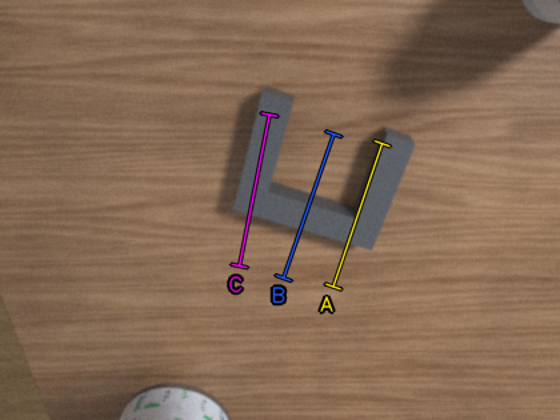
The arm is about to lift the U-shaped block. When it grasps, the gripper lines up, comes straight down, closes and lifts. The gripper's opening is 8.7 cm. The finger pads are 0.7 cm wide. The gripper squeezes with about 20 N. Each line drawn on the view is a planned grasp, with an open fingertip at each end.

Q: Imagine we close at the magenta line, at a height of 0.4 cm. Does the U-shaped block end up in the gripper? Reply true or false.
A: false
